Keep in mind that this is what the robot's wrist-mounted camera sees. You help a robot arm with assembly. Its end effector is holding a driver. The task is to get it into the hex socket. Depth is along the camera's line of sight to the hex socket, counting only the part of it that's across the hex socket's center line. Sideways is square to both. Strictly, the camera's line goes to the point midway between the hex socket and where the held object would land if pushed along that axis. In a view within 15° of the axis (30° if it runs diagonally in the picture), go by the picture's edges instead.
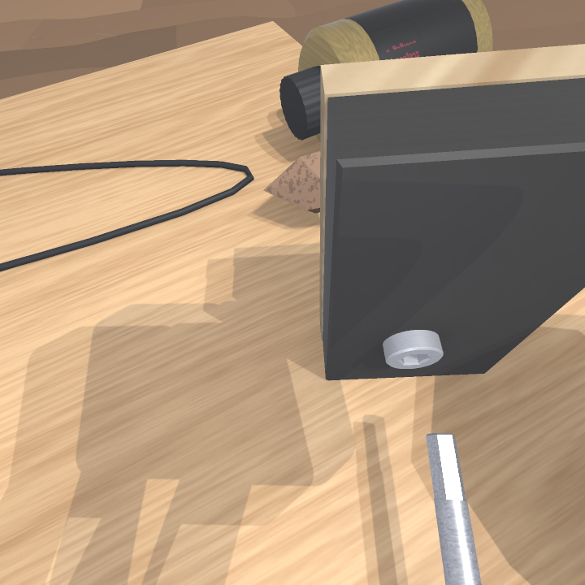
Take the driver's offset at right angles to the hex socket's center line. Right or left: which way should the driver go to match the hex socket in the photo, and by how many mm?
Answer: Left, 1.5 mm

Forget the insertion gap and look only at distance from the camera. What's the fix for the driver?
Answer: Move it toward the camera.

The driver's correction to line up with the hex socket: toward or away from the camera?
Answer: Toward

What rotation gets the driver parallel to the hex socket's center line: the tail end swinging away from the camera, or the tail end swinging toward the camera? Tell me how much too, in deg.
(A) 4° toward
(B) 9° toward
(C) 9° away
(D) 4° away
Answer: A

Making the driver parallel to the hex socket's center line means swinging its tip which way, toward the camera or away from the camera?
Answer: away

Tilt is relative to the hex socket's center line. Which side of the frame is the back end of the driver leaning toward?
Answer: Left

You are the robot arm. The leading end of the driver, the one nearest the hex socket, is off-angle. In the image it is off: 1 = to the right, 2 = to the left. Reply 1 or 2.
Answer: 1

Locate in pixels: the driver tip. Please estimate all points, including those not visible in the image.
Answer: [440, 434]

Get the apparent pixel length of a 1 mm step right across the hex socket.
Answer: 5.3

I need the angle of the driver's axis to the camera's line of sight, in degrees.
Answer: 85°

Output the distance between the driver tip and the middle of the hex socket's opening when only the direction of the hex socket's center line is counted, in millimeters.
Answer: 13.5 mm

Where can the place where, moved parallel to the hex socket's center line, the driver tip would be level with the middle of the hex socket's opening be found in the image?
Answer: [423, 362]
